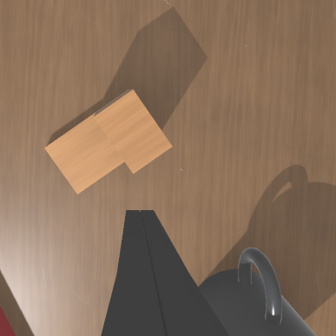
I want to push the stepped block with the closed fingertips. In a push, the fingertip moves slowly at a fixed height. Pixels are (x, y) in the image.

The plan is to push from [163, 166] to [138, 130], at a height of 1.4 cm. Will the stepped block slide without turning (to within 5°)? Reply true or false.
false
